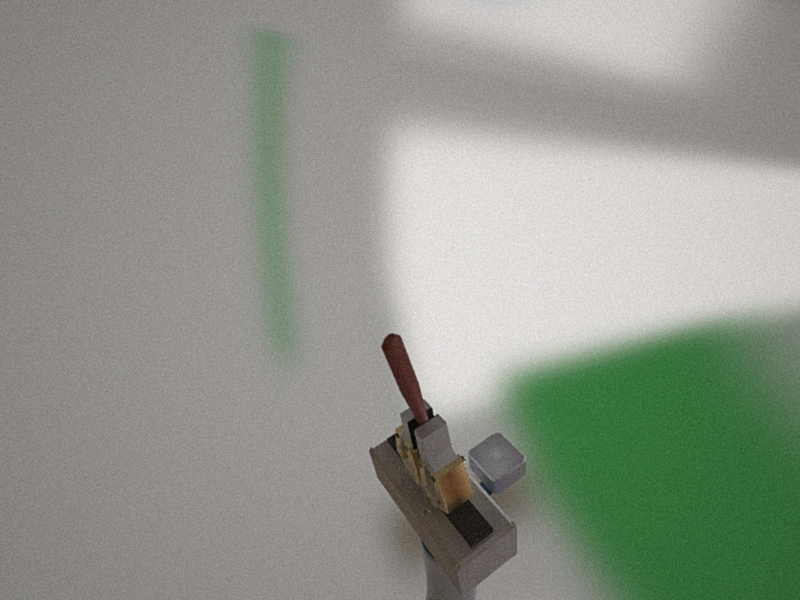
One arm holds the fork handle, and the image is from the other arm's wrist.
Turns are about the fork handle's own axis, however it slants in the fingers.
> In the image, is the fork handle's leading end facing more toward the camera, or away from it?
toward
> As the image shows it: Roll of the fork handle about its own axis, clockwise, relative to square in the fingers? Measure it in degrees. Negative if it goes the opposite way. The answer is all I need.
-17
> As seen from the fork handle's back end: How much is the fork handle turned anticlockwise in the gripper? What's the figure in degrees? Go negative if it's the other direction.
-17
